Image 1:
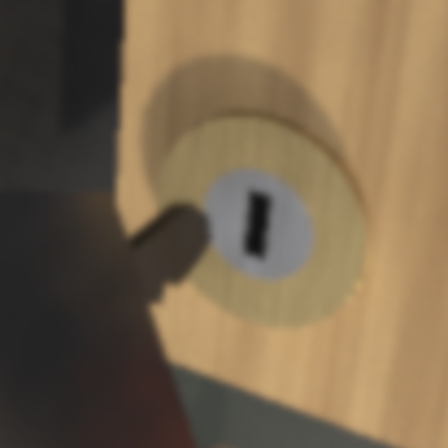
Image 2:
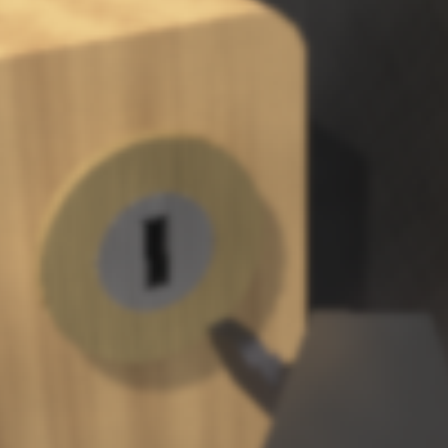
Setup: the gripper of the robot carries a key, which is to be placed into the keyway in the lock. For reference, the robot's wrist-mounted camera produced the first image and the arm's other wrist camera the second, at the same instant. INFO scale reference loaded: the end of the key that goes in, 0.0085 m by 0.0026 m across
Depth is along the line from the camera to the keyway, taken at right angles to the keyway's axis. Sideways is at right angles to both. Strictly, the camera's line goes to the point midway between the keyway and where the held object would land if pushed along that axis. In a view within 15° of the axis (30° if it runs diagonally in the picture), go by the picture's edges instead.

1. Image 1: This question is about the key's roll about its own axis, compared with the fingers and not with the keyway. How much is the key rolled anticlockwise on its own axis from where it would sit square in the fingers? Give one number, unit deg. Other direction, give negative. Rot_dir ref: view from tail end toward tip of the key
+13.3
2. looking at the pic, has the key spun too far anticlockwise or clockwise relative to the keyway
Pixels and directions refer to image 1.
anticlockwise
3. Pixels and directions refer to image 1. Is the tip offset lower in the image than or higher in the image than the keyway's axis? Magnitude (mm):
Higher, 4.1 mm
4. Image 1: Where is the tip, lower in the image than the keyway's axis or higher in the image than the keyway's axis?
Higher
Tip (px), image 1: (200, 227)
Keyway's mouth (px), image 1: (257, 225)
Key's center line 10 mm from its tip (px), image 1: (157, 263)
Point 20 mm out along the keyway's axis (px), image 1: (175, 297)
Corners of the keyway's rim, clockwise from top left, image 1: (249, 188), (272, 195), (265, 261), (242, 253)
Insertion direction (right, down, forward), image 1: [0.56, -0.41, 0.72]
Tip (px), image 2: (219, 330)
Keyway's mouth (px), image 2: (156, 252)
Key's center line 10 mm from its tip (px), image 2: (263, 374)
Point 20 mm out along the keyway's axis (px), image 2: (241, 329)
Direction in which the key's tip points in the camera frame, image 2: [-0.52, -0.47, 0.72]
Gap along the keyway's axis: 11.9 mm
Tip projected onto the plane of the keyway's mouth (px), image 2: (171, 285)
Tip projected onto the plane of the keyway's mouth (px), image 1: (248, 186)
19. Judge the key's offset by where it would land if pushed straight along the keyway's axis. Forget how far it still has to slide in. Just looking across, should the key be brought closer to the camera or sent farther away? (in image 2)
closer
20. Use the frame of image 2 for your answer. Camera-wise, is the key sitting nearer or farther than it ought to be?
farther
